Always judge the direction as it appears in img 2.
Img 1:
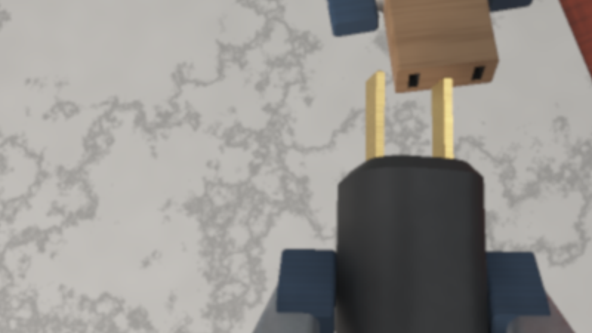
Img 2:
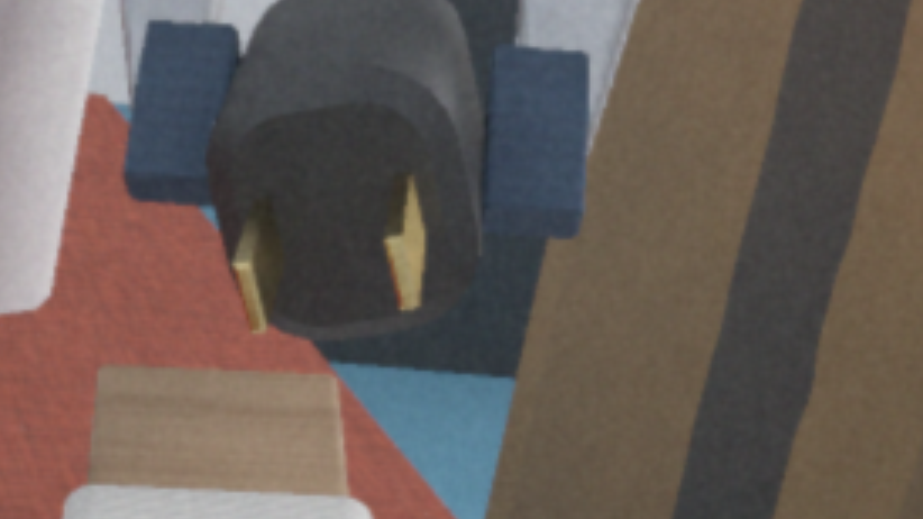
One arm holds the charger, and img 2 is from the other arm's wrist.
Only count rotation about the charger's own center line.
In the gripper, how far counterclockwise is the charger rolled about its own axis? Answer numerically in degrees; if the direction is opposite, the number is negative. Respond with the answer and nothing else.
15.8
